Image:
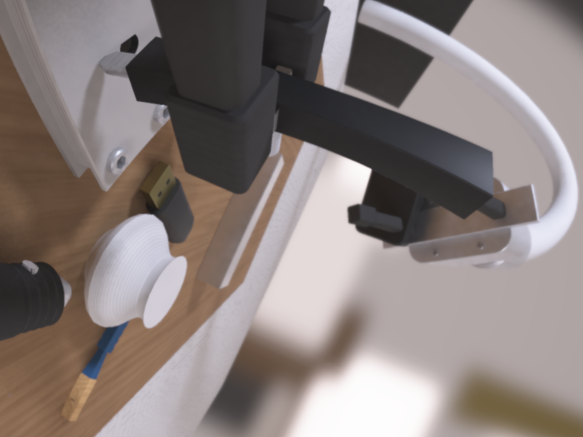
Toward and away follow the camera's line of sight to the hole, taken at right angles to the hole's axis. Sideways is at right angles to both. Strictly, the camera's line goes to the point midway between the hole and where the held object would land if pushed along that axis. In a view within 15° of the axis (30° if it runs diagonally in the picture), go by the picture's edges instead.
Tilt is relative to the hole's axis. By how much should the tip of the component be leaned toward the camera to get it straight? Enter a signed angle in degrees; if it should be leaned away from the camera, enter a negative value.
-3°

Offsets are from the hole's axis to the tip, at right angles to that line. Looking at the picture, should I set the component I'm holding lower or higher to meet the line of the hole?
higher

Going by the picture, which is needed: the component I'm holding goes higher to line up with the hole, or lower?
higher

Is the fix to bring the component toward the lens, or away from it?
Away from the lens, 6.5 mm.

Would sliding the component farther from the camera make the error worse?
No

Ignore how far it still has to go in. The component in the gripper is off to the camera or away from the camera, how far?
To the camera, 6.5 mm.

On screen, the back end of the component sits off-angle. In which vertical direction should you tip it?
Down

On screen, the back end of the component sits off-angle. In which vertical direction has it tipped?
Up
